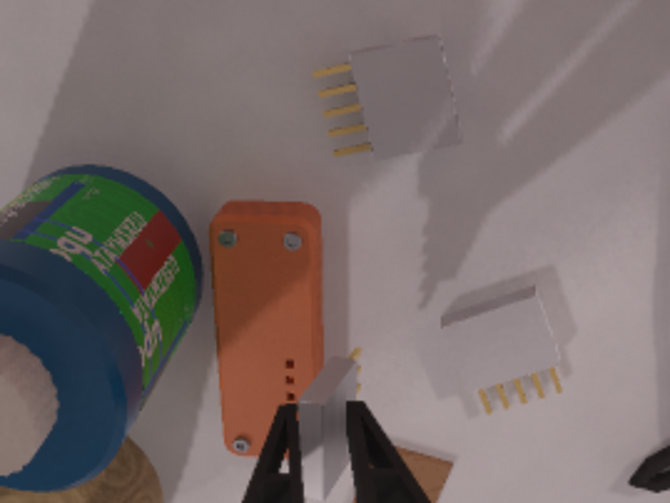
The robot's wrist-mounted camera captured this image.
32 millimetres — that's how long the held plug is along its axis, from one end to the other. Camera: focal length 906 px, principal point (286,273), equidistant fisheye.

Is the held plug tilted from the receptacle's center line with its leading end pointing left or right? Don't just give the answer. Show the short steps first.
Leading end at (358,385)
30 mm back along its center line: (313,449)
If it were straight, that would be at (344,454)
The difference has a component of 30.7 px left
At about 4.46 px/mm, that's 30.7 / 4.46 = 6.9 mm
Its tail end leans asin(6.9 / 30) = 13° that way, so its leading end points right
=> Right

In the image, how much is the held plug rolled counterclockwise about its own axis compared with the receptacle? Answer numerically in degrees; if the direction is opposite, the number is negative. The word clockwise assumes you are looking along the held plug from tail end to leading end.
0

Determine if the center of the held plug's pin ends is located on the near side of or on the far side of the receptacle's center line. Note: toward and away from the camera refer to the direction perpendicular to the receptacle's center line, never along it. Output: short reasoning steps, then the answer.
Leading end at (358,385), receptacle at (290,396)
Gap along the axis ≈ 9.1 mm
Pushed straight in, it lands at (362,367)
Its miss has a component of 46.7 px to the near side
Scale that way ≈ 3.2 px/mm
Offset = 46.7 / 3.2 = 14.6 mm
=> Near side

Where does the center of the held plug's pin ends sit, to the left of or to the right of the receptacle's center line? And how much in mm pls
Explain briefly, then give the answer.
Leading end at (358,385), receptacle at (290,396)
Gap along the axis ≈ 9.1 mm
Pushed straight in, it lands at (362,367)
Its miss has a component of 61.5 px right
Scale that way ≈ 3.79 px/mm
Offset = 61.5 / 3.79 = 16.2 mm
=> 16.2 mm right

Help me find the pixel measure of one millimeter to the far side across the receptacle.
3.1

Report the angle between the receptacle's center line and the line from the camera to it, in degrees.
34

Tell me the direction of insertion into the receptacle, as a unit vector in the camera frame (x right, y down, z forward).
[0.17, -0.41, 0.89]

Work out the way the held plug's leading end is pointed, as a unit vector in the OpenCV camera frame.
[0.40, -0.38, 0.83]
